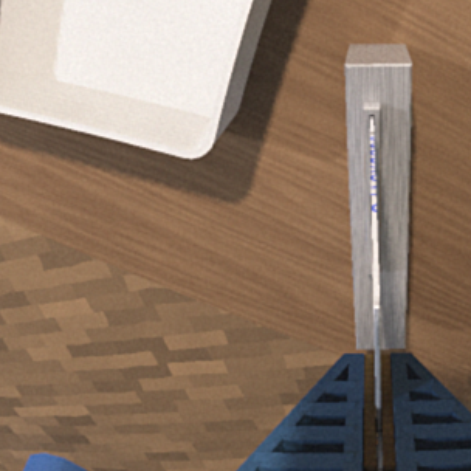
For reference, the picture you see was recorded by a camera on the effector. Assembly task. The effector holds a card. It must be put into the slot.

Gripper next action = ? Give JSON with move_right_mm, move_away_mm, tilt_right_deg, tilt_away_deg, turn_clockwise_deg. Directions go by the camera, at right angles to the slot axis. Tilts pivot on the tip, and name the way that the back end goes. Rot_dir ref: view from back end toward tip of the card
{"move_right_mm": 0.0, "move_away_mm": 0.0, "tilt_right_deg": 0, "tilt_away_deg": 0, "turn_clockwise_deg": 0}
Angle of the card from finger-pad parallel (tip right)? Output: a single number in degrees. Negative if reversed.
0
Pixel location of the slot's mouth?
(372, 197)
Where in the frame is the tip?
(372, 200)
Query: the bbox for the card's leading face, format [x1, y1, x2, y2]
[370, 121, 375, 268]
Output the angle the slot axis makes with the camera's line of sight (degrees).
27 degrees
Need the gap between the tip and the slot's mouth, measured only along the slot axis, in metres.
0.0015 m
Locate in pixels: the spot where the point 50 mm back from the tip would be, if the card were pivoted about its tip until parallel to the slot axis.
(374, 299)
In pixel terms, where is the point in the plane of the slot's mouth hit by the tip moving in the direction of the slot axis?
(372, 197)
